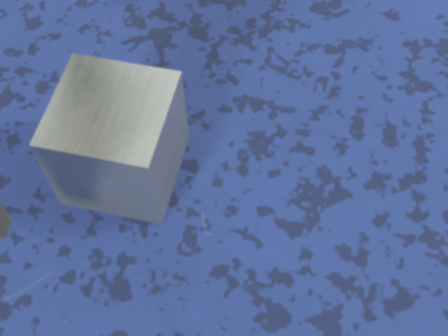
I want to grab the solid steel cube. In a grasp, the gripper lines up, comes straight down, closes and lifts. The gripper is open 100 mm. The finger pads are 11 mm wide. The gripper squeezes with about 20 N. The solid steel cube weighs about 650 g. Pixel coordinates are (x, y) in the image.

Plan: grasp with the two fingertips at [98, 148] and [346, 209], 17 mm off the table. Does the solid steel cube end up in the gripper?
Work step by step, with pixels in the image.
Way in: a finger hits the solid steel cube at [76, 122].
Answer: No.
